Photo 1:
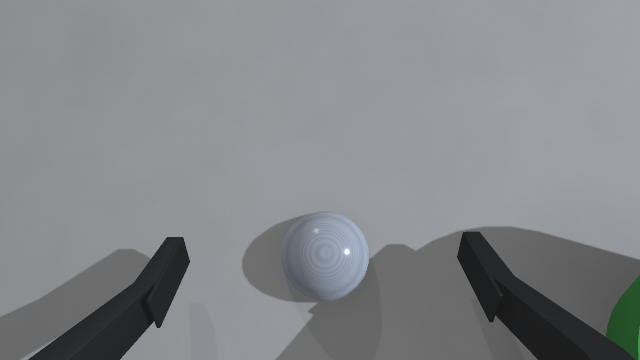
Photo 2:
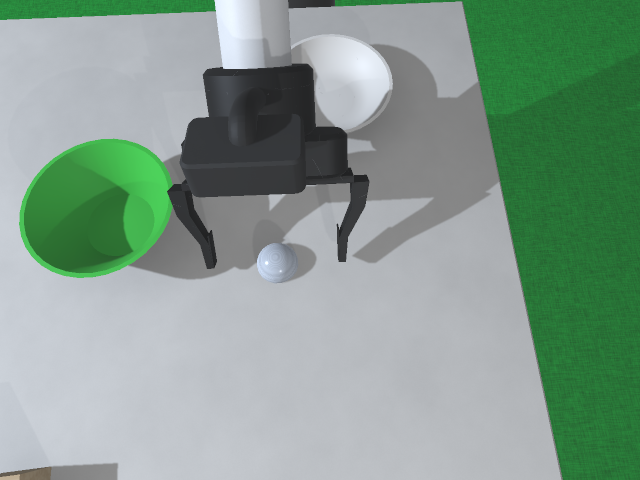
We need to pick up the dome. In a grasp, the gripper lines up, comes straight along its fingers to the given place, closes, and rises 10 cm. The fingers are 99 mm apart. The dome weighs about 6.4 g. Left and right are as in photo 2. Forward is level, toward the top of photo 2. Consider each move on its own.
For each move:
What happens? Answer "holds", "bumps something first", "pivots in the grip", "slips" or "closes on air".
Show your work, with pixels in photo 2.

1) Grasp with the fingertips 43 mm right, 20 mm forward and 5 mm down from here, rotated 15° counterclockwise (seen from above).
Open fingertips: (273, 258) and (385, 224)
Their height above the table: 6 mm
Way in: a finger hits the dome at (269, 246).
Answer: bumps something first

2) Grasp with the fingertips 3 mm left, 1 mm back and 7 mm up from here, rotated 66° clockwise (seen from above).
Open fingertips: (246, 209) and (299, 315)
Their height above the table: 18 mm
Way in: clear.
The fingers overlap it by 4 mm from their tips.
They meet a corner or a slope.
That's too steep for friction to hold.
Answer: slips
